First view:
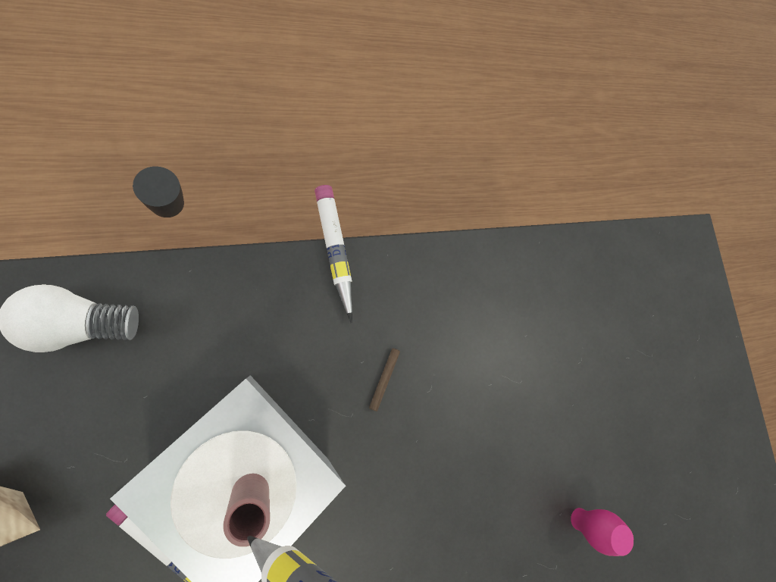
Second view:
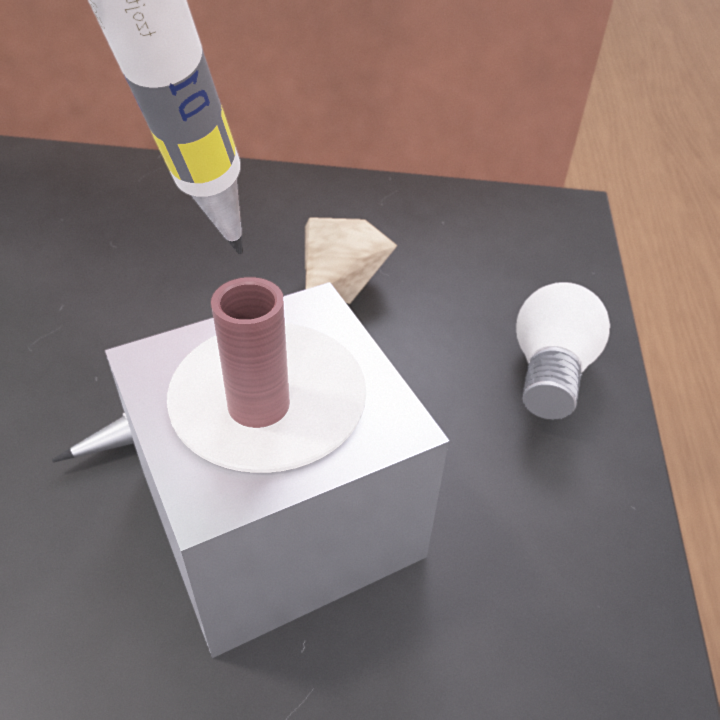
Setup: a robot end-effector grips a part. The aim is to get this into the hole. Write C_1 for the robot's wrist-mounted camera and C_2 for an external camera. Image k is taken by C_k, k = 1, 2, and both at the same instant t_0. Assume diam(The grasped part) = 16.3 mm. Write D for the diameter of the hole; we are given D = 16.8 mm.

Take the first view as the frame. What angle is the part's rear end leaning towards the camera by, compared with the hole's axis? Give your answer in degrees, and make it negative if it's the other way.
1.7
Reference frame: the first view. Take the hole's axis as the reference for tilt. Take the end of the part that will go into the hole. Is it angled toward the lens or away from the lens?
Away from the lens
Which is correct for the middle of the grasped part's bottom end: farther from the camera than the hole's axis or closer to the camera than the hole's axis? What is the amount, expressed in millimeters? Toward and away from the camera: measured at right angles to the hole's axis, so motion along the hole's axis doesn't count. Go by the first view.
0.3 mm closer
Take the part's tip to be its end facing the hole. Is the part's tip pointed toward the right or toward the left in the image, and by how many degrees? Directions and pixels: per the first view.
Toward the left, 21.3°
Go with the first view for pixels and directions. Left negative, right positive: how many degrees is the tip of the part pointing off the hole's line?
-21.3°
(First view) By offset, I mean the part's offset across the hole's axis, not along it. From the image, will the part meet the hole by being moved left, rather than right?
Yes
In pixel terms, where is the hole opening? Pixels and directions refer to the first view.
(246, 522)
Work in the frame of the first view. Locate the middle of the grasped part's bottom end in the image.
(249, 537)
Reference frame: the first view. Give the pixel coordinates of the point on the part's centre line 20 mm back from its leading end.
(265, 553)
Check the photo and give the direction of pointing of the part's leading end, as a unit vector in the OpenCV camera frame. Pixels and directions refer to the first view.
[-0.60, 0.14, 0.78]
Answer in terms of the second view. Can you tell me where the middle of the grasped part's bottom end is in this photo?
(240, 251)
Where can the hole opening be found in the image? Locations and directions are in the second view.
(247, 299)
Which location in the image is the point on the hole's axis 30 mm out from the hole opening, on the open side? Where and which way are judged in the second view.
(238, 217)
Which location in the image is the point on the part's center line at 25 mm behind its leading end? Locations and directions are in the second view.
(218, 198)
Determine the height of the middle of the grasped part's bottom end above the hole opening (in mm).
19.5
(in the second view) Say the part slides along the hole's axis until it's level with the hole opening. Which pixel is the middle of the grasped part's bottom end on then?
(245, 303)
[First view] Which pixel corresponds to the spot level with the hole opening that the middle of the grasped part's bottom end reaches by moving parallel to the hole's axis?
(250, 521)
